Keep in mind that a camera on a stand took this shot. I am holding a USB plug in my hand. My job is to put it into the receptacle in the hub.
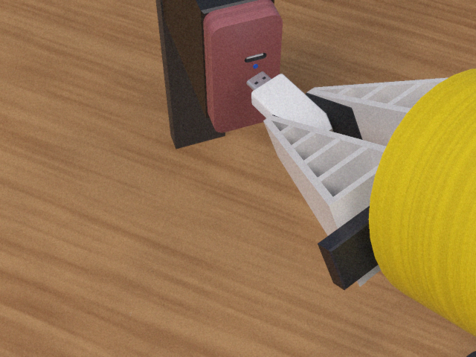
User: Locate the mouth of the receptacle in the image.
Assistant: (255, 57)

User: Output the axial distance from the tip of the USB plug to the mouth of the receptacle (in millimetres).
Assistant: 8 mm

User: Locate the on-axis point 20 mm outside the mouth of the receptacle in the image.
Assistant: (274, 95)

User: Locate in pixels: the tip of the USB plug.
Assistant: (254, 77)

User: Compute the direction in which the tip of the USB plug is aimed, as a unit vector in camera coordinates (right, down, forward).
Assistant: [-0.60, -0.64, 0.48]

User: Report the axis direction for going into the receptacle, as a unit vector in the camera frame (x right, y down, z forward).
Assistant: [-0.33, -0.77, 0.55]

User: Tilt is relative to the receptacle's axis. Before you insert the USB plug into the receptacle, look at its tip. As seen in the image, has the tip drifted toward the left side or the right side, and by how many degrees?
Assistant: The left side, 17 degrees

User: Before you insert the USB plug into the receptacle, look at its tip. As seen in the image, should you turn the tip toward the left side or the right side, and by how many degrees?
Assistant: The right side, 17 degrees

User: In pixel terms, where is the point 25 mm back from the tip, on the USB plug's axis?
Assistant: (297, 117)

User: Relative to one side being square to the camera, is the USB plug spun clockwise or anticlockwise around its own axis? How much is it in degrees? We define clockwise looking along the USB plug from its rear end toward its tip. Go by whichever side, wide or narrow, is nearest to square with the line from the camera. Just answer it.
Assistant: clockwise, 27°

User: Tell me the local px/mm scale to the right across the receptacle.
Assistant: 2.7

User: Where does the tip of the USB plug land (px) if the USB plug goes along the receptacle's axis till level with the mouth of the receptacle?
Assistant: (247, 62)

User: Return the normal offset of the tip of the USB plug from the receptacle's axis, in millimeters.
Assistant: 4 mm
